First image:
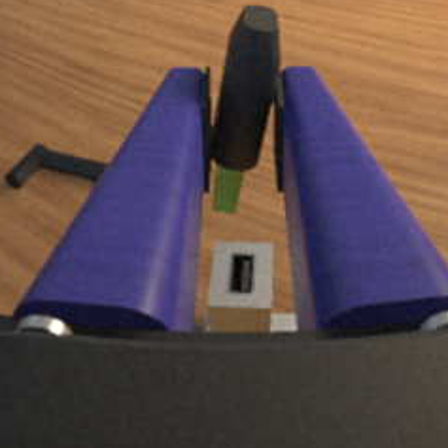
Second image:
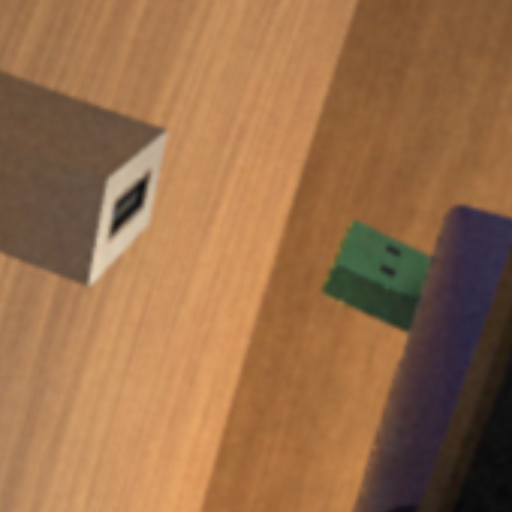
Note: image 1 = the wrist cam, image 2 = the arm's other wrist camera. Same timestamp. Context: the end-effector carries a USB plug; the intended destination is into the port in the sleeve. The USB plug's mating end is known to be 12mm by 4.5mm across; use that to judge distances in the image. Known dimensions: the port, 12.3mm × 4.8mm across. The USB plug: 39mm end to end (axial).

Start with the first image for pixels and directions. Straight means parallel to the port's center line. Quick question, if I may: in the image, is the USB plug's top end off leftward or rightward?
It is off 10° rightward.
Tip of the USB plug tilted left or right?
Left
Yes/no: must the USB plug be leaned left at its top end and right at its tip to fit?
yes
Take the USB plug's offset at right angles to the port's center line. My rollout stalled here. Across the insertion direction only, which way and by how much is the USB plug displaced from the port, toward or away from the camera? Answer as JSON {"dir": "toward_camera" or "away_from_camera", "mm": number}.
{"dir": "toward_camera", "mm": 2}
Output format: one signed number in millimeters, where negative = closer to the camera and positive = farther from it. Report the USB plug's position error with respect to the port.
-2
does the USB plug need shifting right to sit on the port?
yes
